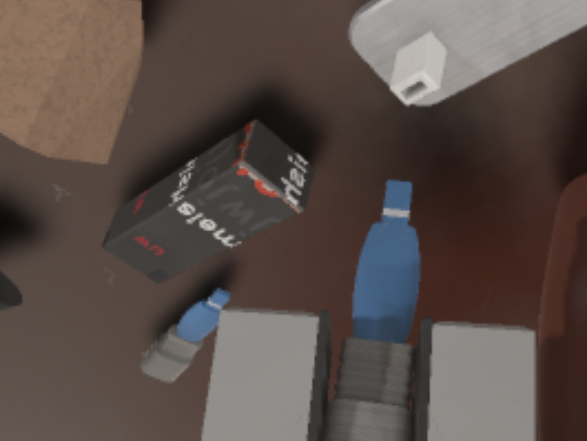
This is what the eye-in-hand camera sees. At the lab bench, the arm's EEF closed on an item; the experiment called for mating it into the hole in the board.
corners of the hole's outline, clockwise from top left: (399, 91), (421, 80), (428, 88), (407, 99)

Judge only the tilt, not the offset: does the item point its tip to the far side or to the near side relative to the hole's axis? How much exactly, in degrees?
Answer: 1° to the near side
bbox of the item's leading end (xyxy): [386, 179, 412, 188]

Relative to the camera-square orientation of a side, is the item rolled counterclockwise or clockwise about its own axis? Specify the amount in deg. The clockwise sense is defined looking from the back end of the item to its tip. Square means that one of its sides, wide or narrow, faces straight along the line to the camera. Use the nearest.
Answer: Can't tell exactly from this view: probably between 6° clockwise and 22° counterclockwise. A closer look or another angle would help.
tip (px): (399, 184)

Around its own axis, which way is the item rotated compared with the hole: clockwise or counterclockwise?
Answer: clockwise
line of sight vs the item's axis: 50°
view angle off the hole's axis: 43°
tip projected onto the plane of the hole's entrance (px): (417, 94)

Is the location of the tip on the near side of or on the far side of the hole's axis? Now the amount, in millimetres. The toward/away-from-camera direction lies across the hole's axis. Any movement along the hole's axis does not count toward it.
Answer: 1 mm to the far side
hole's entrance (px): (414, 90)

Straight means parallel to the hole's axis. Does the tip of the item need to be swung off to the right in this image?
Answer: Yes.

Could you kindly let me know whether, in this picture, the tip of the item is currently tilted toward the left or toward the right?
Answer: The tip is tilted toward the left.

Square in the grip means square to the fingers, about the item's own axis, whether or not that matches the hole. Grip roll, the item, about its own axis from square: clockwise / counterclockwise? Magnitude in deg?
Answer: Hard to tell from this view: probably between 23° clockwise and 5° counterclockwise. A closer look or another angle would help.
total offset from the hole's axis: 1 mm
